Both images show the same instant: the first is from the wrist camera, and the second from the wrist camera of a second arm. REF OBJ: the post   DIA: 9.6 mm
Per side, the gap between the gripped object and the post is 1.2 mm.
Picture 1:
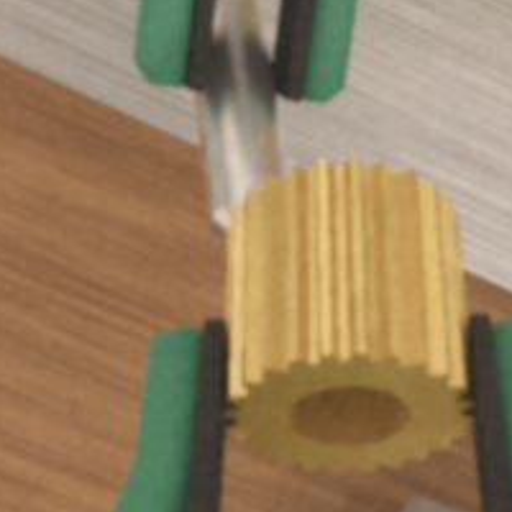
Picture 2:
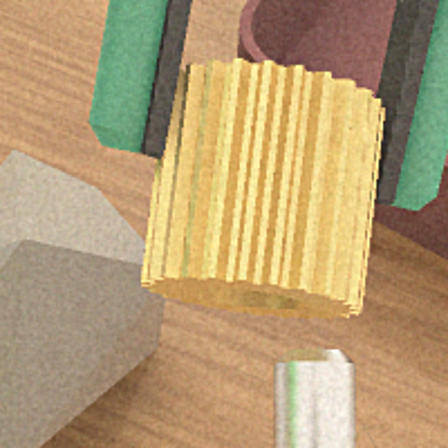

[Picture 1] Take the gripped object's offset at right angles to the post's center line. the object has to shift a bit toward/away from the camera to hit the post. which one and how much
away, 5 mm

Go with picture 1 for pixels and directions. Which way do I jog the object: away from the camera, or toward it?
away

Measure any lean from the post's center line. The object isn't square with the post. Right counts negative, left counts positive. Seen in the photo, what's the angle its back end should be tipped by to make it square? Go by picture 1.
-6.9°

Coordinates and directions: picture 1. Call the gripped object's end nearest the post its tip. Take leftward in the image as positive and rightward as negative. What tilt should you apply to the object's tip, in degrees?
6.9°

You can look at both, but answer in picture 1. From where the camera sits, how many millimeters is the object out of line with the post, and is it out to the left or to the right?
10 mm, to the right

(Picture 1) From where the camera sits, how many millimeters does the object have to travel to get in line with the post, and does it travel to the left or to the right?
10 mm, to the left
